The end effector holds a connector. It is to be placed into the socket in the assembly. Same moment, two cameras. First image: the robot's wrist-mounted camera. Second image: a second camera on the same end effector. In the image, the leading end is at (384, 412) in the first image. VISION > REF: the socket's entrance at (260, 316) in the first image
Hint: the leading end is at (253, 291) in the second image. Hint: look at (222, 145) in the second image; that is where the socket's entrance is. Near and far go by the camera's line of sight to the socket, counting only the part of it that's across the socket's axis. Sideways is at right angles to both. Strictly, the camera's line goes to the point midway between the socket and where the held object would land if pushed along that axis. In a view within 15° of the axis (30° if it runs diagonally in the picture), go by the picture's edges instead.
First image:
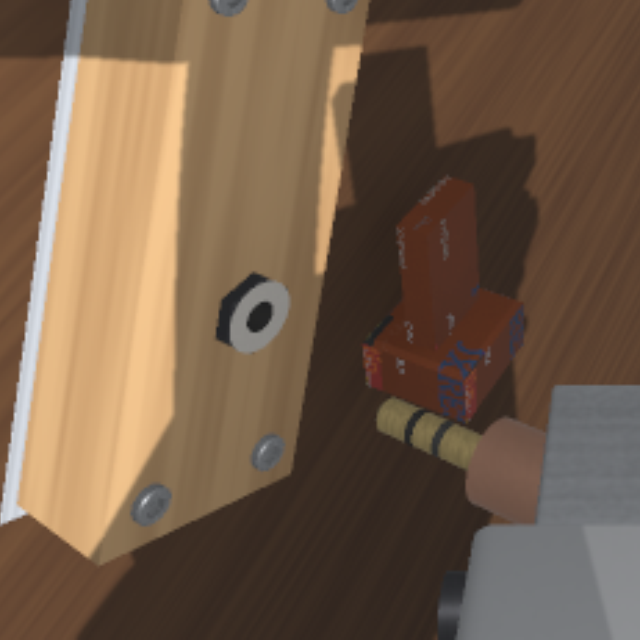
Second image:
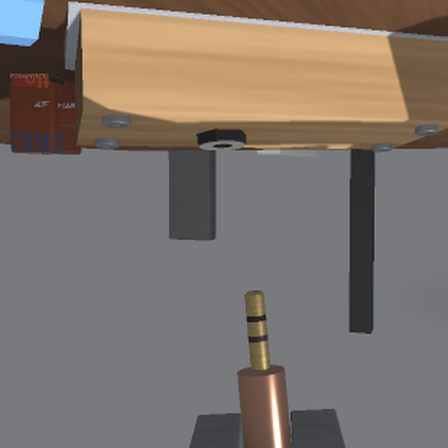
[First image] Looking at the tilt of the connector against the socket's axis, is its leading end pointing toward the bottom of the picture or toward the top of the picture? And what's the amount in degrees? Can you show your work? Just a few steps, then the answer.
Leading end at (384, 412)
10 mm back along its center line: (460, 446)
If it were straight, that would be at (457, 452)
The difference has a component of 6.6 px toward the top of the picture
At about 10.87 px/mm, that's 6.6 / 10.87 = 0.6 mm
Its rear end leans asin(0.6 / 10) = 3° that way, so its leading end points toward the bottom of the picture
So: Down, 3 deg
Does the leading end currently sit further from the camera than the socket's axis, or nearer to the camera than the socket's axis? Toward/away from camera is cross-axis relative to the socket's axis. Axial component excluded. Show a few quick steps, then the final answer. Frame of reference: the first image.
The first image: leading end at (384, 412), socket at (260, 316)
The second image: leading end at (253, 291), socket at (222, 145)
Let g be the gap along the axis, d the offset away from the first image's camera, and s the offset downward in the first image
s ≈ 2.8 mm
In the first image it looks 16.1 mm out along the axis: 0.76 g + 0.65 d - 0.01 s = 16.1
In the second image it looks 4.3 mm across the axis (right is positive): -0.76 d - 0.65 s = 4.3
Solving: g = 28.1 mm, d = -8.1 mm
So: Nearer
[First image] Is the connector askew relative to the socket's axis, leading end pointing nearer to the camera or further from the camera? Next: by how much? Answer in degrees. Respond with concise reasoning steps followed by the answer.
If it were straight, the connector would be seen about 56° from end-on
It's seen about 57° from end-on
Its rear end leans 57 - 56 = 1° further from the camera, so its leading end points nearer to the camera
So: Nearer, 1 deg
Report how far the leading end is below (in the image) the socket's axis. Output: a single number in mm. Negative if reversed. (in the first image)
2.8
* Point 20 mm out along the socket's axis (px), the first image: (379, 378)
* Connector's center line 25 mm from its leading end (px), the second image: (266, 433)
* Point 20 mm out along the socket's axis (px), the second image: (227, 248)
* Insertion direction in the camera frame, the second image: [-0.06, -0.99, 0.11]
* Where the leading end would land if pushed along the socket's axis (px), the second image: (245, 136)
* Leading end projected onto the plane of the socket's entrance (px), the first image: (206, 317)
